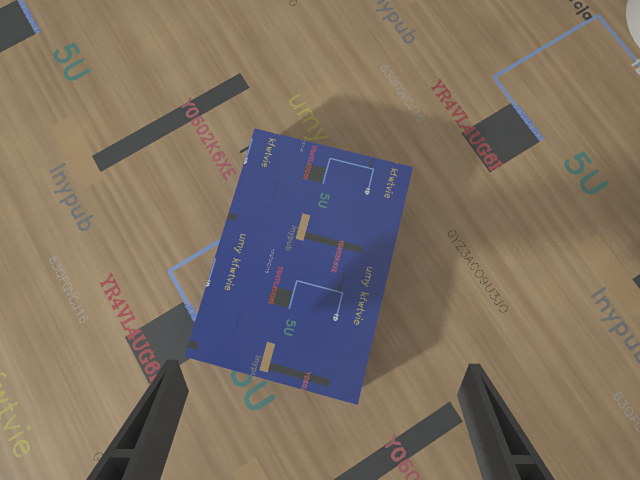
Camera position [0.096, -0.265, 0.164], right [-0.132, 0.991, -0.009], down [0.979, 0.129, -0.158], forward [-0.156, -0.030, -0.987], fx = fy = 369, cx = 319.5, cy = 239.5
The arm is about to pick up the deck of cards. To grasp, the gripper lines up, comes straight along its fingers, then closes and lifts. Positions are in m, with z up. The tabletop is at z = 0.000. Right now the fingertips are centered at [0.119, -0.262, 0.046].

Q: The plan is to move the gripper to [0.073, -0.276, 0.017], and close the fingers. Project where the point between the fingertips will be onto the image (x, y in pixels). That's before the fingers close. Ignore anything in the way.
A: [303, 239]

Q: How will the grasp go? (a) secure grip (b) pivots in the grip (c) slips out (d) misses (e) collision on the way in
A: a

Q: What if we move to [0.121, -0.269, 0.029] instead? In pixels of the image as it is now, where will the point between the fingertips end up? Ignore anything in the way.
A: [301, 369]

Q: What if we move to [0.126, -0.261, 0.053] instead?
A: [323, 407]
